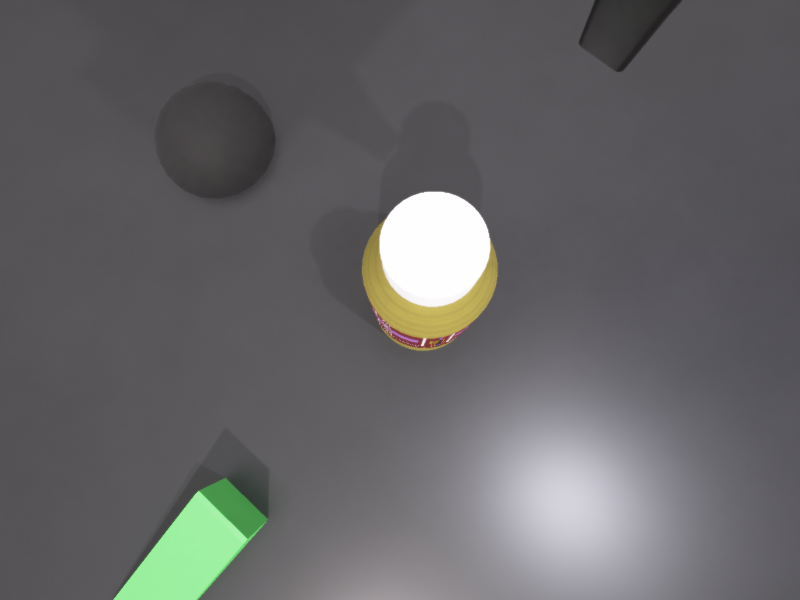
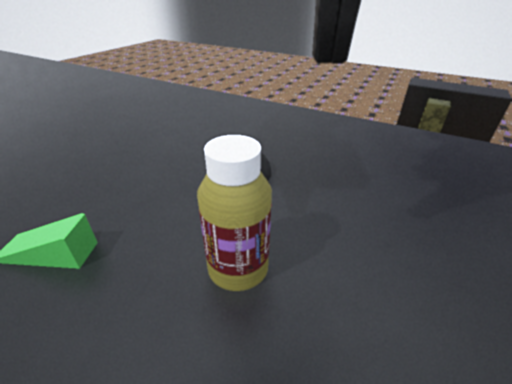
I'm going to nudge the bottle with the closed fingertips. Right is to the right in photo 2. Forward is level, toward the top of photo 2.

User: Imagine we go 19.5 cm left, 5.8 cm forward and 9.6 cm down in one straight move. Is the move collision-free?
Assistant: Yes
